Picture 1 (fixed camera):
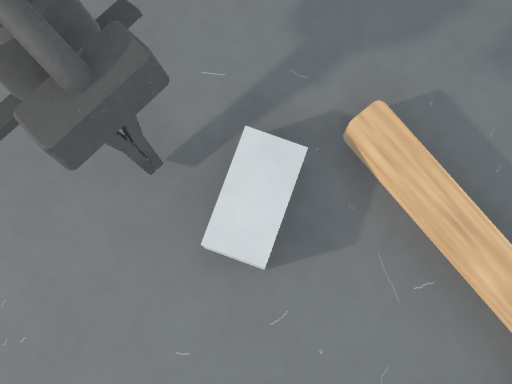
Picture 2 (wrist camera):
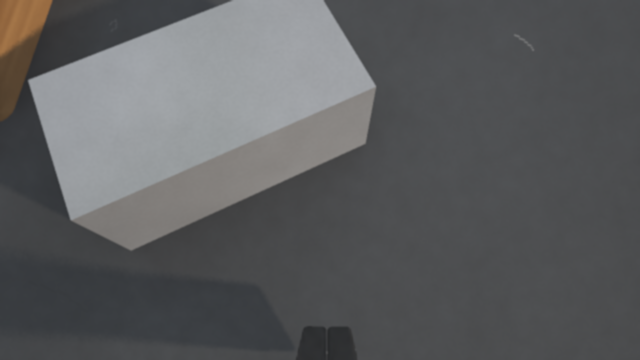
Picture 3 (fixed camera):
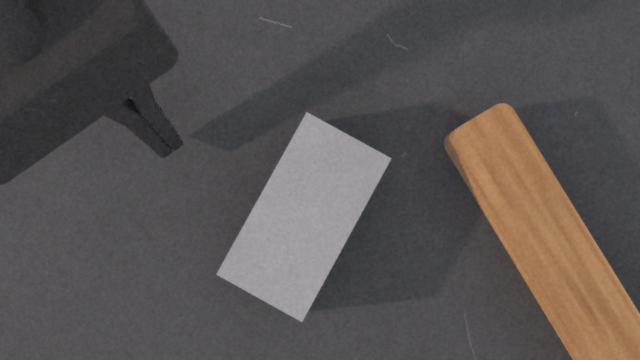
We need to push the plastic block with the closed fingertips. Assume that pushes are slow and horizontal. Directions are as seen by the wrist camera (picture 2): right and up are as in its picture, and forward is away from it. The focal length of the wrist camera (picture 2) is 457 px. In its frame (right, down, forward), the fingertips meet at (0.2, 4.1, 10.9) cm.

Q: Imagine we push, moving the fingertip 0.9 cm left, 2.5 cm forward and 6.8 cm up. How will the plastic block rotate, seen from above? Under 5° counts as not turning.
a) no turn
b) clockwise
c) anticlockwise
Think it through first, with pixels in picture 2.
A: The push goes from (326, 353) to (293, 89).
In picture 2, it goes mostly up.
The center of mass is at (215, 115). Projected to the push's height, it's at (219, 122).
The push's line passes right of the center of mass.
Pushing up, right of the center of mass, turns it counterclockwise.
Answer: c
